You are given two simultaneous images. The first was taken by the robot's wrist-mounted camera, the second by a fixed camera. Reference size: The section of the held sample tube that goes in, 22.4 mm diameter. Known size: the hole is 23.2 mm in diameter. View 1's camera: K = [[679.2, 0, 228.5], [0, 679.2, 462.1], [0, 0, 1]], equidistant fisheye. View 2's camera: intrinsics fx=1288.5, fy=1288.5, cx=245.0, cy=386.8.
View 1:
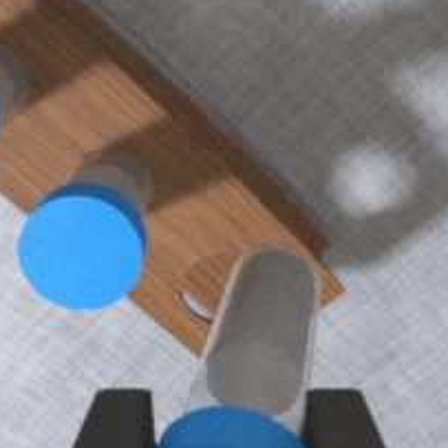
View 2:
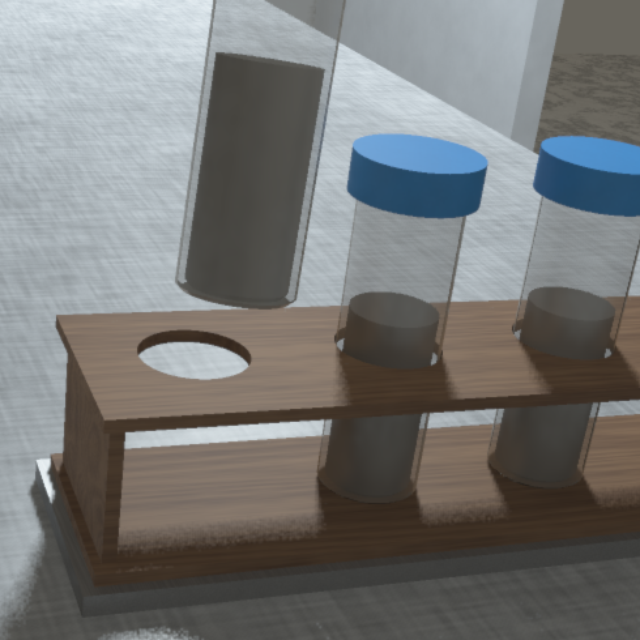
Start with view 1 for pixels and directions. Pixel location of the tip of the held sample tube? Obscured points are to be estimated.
(276, 282)
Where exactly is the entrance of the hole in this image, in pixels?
(222, 290)
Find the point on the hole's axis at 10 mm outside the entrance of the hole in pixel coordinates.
(221, 307)
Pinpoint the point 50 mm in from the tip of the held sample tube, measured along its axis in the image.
(247, 407)
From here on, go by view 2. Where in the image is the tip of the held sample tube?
(235, 294)
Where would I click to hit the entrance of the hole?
(194, 353)
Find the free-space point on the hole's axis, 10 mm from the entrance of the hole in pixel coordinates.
(198, 307)
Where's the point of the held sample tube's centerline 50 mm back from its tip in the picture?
(278, 10)
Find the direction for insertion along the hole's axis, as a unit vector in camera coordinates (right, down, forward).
[-0.10, 0.89, 0.44]
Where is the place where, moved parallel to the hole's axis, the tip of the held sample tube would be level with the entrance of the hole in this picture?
(224, 396)
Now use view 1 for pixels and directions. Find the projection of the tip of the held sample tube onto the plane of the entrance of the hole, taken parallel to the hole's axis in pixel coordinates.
(272, 247)
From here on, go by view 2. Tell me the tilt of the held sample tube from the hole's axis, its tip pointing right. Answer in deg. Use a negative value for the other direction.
-3
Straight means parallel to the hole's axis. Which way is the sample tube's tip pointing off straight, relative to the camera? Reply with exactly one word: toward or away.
toward
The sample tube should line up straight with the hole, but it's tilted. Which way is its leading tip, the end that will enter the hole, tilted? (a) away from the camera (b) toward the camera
b
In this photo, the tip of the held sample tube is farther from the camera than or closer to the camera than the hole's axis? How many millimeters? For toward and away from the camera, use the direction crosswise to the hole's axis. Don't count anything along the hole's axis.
Closer, 17.9 mm
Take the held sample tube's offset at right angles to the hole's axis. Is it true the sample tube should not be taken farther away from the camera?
No
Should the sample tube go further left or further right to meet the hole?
left
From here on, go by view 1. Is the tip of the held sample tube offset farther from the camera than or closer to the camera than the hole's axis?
Closer
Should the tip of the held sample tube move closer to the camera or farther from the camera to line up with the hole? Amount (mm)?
Farther, 12.6 mm
